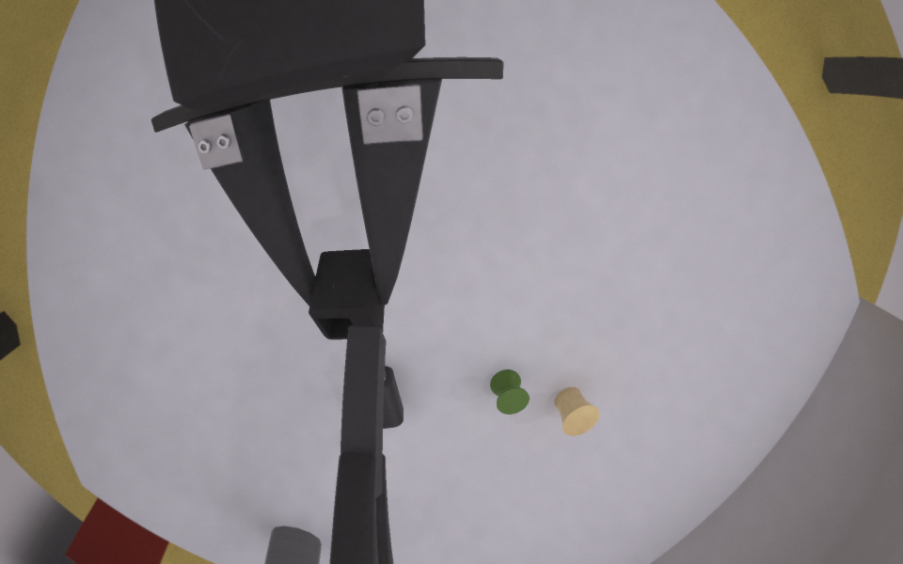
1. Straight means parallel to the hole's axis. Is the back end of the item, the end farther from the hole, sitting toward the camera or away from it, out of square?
Away from it

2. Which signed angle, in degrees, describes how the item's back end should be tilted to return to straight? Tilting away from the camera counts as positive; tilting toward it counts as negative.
-8°

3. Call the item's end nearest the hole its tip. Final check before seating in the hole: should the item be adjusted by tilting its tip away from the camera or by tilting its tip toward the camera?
It should be adjusted by tilting its tip 8° away from the camera.

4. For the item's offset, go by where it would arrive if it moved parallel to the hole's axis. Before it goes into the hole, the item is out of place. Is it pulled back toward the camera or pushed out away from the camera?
Pulled back

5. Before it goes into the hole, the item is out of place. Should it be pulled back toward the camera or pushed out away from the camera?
Pushed out

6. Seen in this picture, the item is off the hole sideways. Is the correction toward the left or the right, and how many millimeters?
Toward the left, 11.7 mm
